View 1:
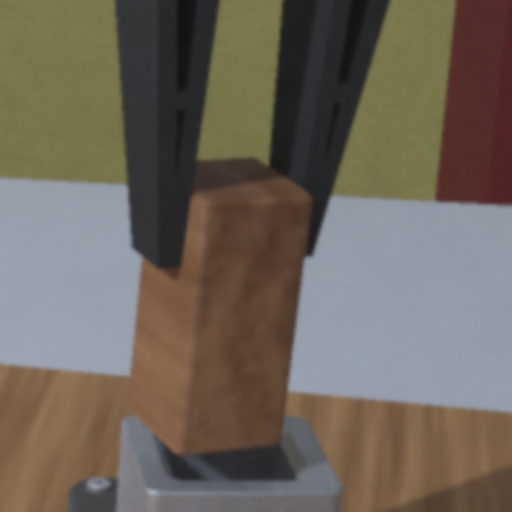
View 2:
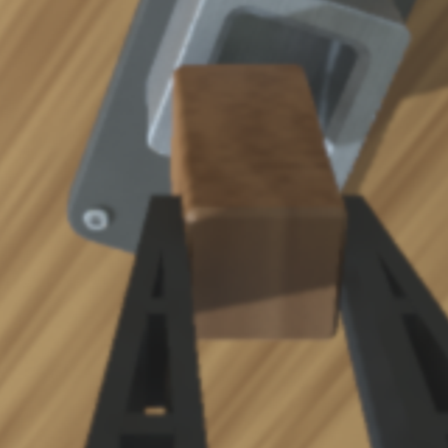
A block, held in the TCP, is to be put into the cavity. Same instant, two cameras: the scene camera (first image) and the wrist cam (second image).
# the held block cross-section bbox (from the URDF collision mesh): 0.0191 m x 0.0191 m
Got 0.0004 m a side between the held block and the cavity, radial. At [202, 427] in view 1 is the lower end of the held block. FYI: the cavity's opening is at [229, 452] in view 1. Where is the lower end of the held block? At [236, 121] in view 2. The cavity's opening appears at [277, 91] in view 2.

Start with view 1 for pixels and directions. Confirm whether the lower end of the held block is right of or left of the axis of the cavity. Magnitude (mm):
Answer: 5 mm left
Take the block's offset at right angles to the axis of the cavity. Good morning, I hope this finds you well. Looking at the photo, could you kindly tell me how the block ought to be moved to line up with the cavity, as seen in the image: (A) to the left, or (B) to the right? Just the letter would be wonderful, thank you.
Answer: B
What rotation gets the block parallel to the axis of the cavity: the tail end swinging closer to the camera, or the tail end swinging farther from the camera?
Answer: Farther
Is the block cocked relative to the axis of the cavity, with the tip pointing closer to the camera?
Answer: No
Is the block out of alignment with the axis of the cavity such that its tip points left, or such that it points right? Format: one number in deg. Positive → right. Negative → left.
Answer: -2
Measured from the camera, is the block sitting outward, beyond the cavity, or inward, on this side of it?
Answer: Inward
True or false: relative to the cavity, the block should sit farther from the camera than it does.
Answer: True
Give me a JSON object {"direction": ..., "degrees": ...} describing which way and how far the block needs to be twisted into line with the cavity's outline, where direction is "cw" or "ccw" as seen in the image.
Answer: {"direction": "cw", "degrees": 19}
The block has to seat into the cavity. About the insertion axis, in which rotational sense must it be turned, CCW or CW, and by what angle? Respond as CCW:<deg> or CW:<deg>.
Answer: CW:19
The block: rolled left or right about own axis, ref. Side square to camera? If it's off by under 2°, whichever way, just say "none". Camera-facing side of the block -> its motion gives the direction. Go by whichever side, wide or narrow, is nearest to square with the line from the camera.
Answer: Right
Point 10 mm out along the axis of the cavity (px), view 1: [234, 394]
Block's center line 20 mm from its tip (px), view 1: [216, 310]
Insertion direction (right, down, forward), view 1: [-0.06, 0.94, 0.34]
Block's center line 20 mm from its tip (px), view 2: [248, 188]
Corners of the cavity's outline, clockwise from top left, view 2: [238, 12], [363, 53], [313, 166], [192, 128]
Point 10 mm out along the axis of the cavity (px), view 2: [283, 118]
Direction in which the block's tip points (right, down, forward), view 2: [0.00, -0.43, 0.90]
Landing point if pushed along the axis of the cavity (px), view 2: [233, 104]
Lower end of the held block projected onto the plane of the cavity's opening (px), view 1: [200, 462]
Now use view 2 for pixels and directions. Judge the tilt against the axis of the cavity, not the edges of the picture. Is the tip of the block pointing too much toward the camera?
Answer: Yes
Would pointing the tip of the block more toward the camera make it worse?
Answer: Yes
